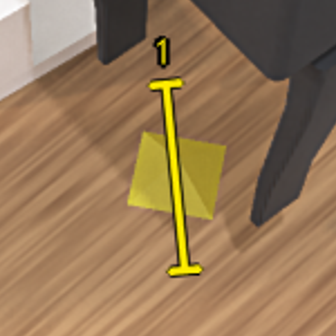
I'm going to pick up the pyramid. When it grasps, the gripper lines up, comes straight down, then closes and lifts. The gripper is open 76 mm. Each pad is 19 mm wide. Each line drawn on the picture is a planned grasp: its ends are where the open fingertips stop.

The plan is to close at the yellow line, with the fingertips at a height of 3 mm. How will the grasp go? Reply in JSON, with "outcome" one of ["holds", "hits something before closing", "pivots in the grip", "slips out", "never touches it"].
{"outcome": "slips out"}
